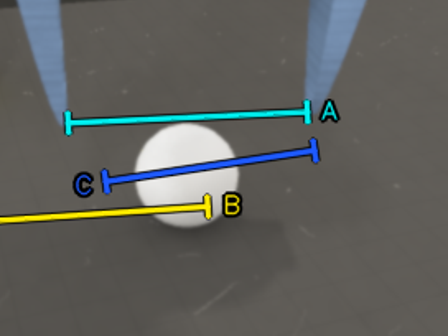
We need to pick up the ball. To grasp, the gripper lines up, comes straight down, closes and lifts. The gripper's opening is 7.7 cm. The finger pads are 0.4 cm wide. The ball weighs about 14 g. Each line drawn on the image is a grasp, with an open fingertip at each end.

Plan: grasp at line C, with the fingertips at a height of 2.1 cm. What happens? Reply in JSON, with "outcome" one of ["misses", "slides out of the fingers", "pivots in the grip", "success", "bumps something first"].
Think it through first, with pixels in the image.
Open fingertips: [105, 181] and [314, 150]
Way in: clear.
The fingers overlap it by 1.4 cm from their tips.
Width at the pads: 3.4 cm
Once gripped, the pads press on it about 15° from head-on.
Weight: about 14 g
Center of mass: [186, 175], 0.2 cm horizontally from the middle of where it's gripped
The pads can hold that.
Answer: {"outcome": "success"}
